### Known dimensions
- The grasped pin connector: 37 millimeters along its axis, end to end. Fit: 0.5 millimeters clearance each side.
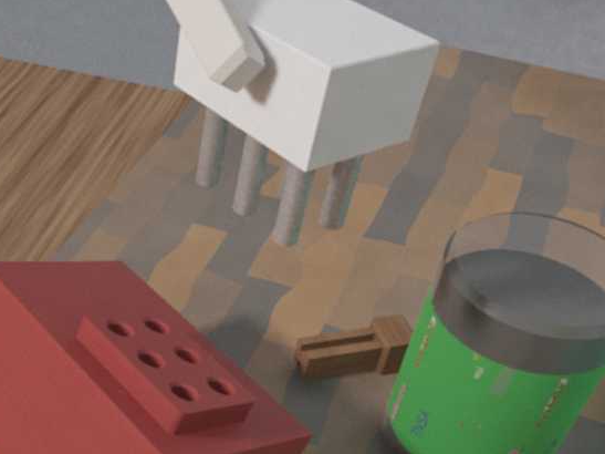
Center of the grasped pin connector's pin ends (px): [267, 201]
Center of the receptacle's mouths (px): [169, 356]
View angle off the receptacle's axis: 63°
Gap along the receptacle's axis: 42.3 mm
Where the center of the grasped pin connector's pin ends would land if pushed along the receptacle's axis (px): [184, 370]

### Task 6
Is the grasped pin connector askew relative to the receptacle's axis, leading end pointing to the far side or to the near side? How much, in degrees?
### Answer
Far side, 15°

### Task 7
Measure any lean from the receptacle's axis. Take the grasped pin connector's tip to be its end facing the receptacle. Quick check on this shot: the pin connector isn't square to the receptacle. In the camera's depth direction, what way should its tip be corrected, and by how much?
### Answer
Toward the camera, 15°

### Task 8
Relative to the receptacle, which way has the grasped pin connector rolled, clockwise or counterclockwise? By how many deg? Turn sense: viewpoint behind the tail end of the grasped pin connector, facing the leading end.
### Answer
Clockwise, 2°

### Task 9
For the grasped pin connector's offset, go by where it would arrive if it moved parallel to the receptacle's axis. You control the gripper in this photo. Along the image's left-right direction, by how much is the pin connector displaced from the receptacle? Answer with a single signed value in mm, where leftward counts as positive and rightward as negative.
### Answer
-4.5 mm

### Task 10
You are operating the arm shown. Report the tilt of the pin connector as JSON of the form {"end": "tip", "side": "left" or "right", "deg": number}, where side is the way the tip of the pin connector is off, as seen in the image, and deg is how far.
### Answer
{"end": "tip", "side": "right", "deg": 13}

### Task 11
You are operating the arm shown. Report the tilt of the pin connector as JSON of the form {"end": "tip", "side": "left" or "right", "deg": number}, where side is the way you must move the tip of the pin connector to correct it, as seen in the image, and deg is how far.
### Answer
{"end": "tip", "side": "left", "deg": 13}

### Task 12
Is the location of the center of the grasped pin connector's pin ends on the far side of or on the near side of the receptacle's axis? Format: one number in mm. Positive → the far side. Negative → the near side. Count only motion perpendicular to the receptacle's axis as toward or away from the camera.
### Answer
-3.1
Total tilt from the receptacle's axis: 20°
